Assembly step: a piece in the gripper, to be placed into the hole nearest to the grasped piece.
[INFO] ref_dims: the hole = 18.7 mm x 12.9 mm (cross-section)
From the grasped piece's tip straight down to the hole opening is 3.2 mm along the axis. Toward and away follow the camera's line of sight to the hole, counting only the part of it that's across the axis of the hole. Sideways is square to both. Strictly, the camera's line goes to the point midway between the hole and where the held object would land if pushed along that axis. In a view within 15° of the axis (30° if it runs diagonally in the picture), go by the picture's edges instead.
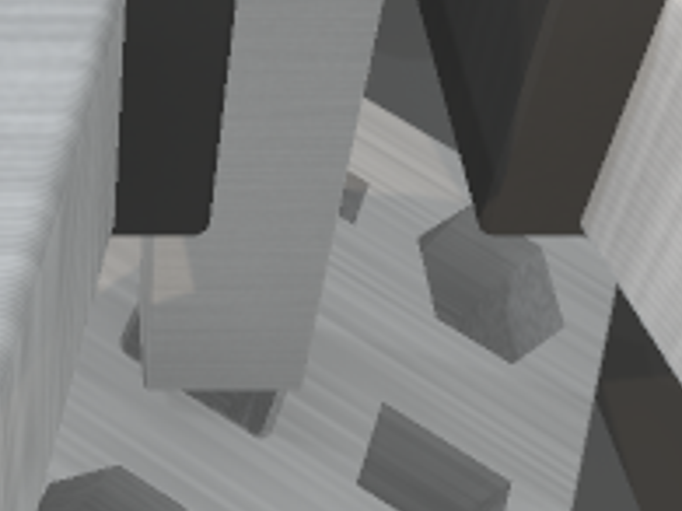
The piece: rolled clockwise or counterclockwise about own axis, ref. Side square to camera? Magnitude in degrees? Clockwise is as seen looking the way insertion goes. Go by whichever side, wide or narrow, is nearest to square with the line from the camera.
12° counterclockwise
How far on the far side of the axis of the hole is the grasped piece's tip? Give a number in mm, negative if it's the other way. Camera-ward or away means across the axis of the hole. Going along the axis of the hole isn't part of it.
-1
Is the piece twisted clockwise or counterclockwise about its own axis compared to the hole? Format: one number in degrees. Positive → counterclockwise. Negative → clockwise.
26
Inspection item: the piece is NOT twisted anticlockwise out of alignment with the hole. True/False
False
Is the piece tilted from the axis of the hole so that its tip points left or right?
right
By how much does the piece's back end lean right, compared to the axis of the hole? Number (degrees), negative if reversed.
-17
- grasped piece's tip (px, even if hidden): [217, 343]
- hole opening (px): [212, 343]
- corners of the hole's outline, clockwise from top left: [166, 259], [297, 341], [262, 434], [124, 346]
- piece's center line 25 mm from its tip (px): [234, 216]
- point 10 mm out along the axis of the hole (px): [243, 310]
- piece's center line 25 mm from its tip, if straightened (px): [301, 253]
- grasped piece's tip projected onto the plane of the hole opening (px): [208, 353]
